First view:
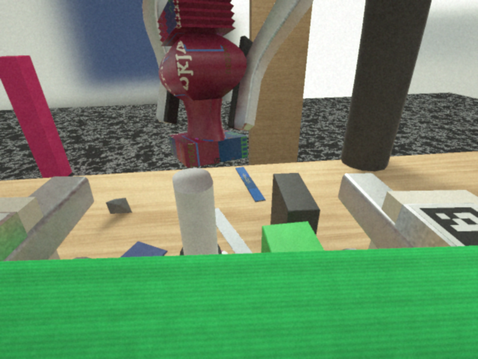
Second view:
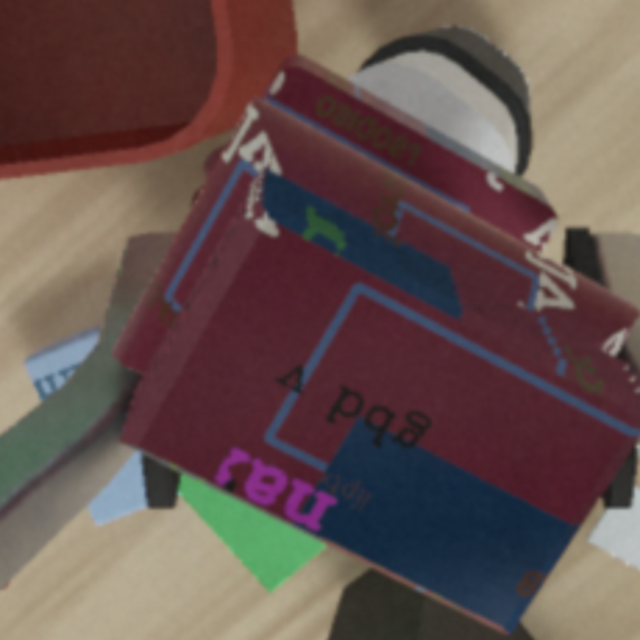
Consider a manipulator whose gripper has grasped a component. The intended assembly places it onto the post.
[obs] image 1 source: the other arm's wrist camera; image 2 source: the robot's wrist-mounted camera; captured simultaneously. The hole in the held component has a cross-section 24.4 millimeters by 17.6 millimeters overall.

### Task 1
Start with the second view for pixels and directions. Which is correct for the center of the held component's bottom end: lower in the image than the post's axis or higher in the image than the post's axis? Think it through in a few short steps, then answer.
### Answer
Leading end at [363, 222], post at [415, 159]
Gap along the axis ≈ 10.7 mm
Pushed straight on, it lands at [374, 207]
Its miss has a component of 49.3 px toward the bottom of the picture
Scale that way ≈ 8.82 px/mm
Offset = 49.3 / 8.82 = 5.6 mm
So: Lower

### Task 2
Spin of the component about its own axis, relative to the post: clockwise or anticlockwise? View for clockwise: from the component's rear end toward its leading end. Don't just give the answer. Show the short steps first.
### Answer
Across its leading end, its midline runs from [231, 150] to [491, 291]
Matched to the post, that would run from [243, 131] to [478, 308]
So it's rolled about 9° anticlockwise
So: Anticlockwise

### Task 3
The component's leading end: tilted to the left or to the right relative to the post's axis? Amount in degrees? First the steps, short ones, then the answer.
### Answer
Leading end at [363, 222]
50 mm back along its center line: [387, 409]
If it were straight, that would be at [283, 329]
The difference has a component of 102.1 px to the right
At about 14.1 px/mm, that's 102.1 / 14.1 = 7.2 mm
Its rear end leans asin(7.2 / 50) = 8° that way, so its leading end points to the left
So: Left, 8 degrees

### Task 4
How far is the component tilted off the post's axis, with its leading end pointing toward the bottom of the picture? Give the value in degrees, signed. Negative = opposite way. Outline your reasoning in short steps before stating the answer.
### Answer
Leading end at [363, 222]
50 mm back along its center line: [387, 409]
If it were straight, that would be at [283, 329]
The difference has a component of 80.5 px toward the bottom of the picture
At about 13.85 px/mm, that's 80.5 / 13.85 = 5.8 mm
Its rear end leans asin(5.8 / 50) = 7° that way, so its leading end points toward the top of the picture
So: -7

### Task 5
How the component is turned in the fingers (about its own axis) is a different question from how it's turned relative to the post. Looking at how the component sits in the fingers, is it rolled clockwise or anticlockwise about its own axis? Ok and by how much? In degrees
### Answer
Clockwise, 30 degrees
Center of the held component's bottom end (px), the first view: [207, 155]
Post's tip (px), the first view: [192, 179]
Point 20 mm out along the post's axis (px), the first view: [187, 135]
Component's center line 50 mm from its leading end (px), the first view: [192, 20]
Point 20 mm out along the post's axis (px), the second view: [399, 180]
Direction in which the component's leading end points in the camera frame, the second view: [-0.05, -0.25, 0.97]
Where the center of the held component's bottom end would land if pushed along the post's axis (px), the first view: [208, 177]
